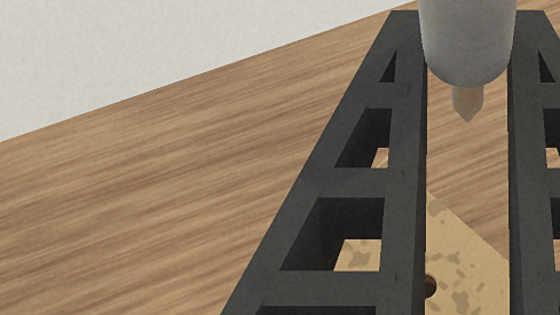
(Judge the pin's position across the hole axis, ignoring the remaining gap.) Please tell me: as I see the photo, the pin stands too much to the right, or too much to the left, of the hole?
Too much to the right
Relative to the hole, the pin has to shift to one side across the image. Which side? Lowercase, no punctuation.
left
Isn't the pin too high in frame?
Yes
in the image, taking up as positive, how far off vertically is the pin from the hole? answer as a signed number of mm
+10.8 mm
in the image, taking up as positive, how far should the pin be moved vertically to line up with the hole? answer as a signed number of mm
-10.8 mm
